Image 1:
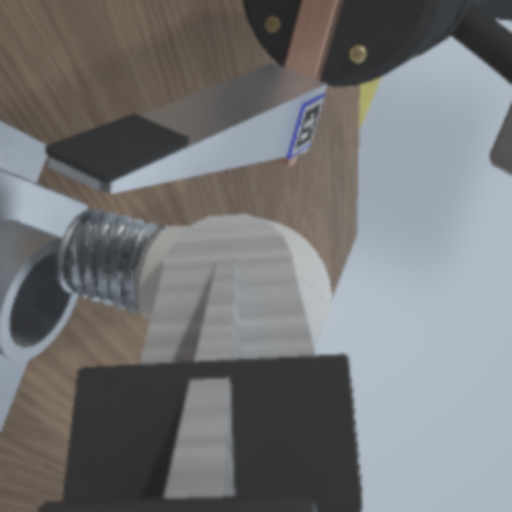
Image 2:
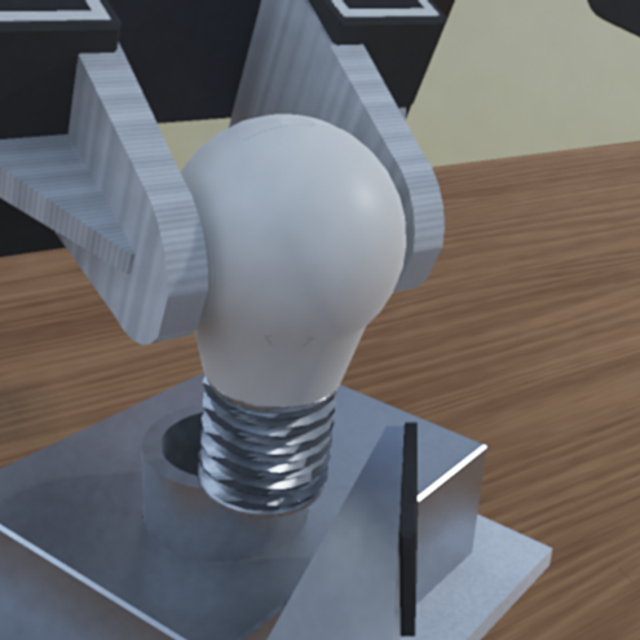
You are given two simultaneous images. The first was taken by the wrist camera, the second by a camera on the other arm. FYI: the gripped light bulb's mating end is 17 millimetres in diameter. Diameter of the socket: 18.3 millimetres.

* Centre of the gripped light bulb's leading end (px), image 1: (80, 249)
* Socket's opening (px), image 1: (44, 299)
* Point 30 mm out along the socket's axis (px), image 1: (189, 359)
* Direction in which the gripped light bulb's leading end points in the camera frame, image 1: [-0.93, -0.21, 0.29]
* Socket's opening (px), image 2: (227, 442)
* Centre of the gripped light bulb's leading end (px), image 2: (262, 479)
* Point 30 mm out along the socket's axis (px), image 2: (230, 241)
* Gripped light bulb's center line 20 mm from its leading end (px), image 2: (275, 348)
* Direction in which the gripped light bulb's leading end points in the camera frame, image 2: [-0.16, 0.87, 0.46]
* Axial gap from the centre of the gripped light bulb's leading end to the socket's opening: 0.7 mm
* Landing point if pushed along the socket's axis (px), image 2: (262, 484)
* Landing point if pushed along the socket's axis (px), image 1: (77, 248)
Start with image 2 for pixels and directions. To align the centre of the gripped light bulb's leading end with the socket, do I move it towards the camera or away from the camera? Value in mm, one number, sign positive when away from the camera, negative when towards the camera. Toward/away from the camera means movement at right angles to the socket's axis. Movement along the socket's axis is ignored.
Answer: 10.4
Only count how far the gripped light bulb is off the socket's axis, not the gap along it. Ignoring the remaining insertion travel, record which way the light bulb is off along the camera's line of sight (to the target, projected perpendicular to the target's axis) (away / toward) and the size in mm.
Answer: Toward, 10.4 mm
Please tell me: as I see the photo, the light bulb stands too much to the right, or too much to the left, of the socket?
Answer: Too much to the right
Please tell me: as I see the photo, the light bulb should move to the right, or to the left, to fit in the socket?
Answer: To the left
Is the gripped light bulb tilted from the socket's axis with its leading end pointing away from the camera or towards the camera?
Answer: Away
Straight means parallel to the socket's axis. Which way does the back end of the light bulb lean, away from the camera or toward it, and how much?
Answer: Toward the camera, 3.2 degrees.
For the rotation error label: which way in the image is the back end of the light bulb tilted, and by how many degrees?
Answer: Right, 3.0°
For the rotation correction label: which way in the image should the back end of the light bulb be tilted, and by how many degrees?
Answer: Left, 3.0°
